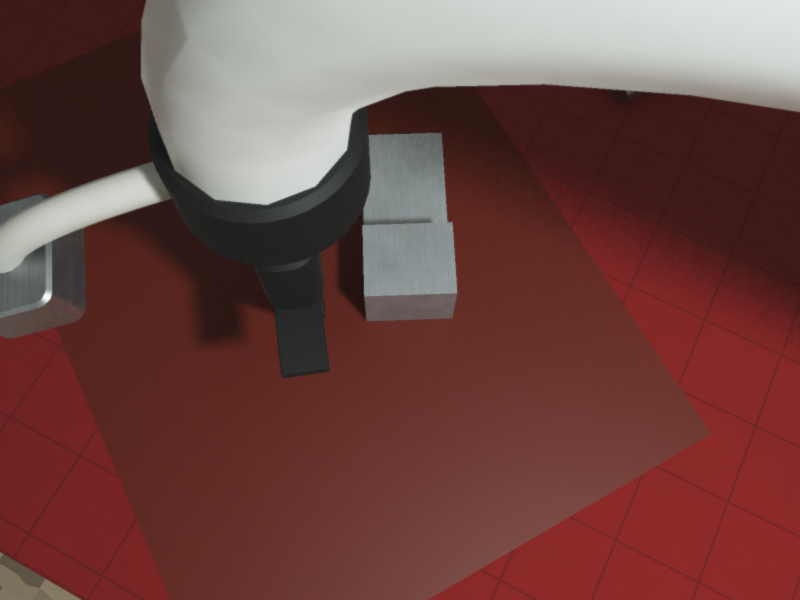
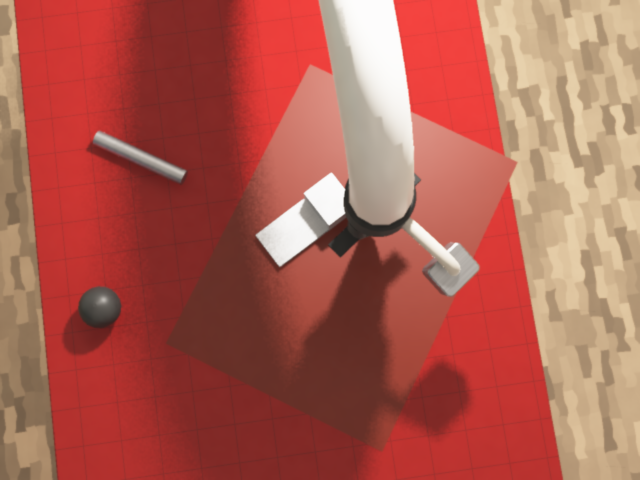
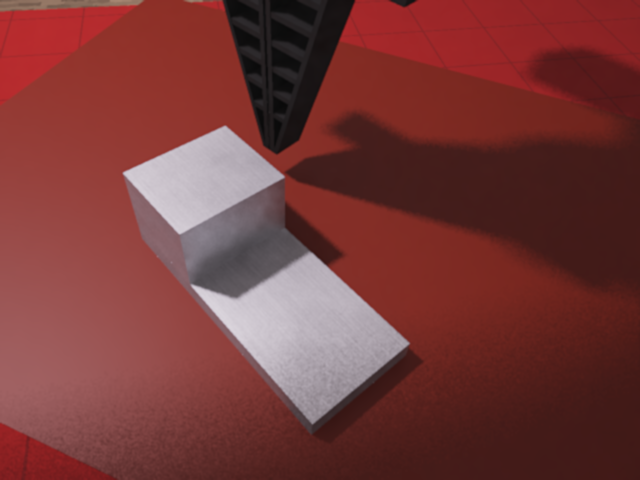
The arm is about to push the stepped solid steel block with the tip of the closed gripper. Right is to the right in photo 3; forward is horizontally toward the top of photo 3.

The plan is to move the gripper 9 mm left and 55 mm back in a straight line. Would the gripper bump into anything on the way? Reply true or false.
true
